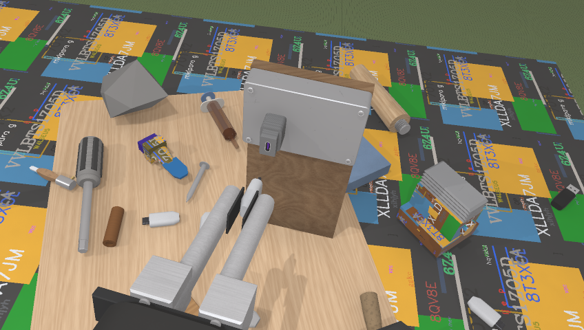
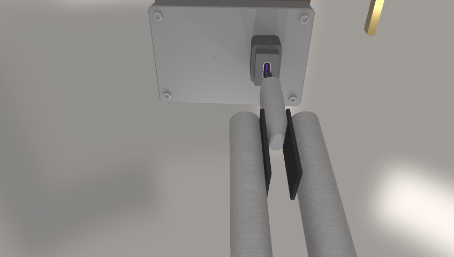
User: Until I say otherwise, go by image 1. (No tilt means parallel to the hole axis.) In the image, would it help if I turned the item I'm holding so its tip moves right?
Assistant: No
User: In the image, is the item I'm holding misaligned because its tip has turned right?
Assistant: Yes
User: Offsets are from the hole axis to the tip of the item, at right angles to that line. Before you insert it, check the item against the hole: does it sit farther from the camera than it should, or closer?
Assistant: Farther
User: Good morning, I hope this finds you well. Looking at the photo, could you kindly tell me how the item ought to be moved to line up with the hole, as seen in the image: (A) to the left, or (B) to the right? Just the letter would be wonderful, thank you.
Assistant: A
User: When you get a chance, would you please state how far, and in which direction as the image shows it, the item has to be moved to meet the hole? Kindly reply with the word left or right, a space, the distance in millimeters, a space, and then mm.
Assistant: left 3 mm
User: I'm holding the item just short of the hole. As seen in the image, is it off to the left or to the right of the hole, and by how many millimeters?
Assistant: To the right, 3 mm
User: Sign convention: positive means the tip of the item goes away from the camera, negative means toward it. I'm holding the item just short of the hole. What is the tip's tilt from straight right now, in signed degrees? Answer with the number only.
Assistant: 13.1
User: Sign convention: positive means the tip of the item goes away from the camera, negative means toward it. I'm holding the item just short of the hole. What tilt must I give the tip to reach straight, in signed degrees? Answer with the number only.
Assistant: -13.1
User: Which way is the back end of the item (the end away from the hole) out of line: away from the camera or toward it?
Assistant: Toward it
